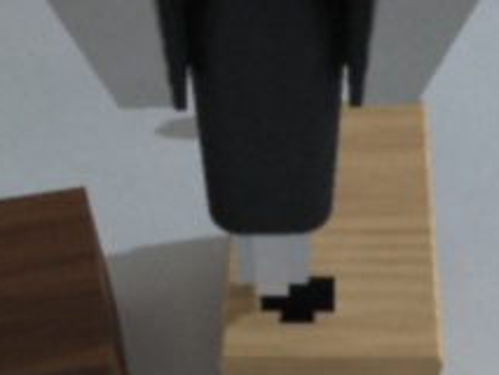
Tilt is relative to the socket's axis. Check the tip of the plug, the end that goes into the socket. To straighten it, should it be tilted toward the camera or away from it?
Toward the camera
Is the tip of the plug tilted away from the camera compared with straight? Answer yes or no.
yes
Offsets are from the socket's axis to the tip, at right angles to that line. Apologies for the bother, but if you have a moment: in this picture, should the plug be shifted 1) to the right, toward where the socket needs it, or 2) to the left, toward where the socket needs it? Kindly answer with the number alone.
1
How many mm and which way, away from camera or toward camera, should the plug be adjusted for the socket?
2.5 mm toward the camera.
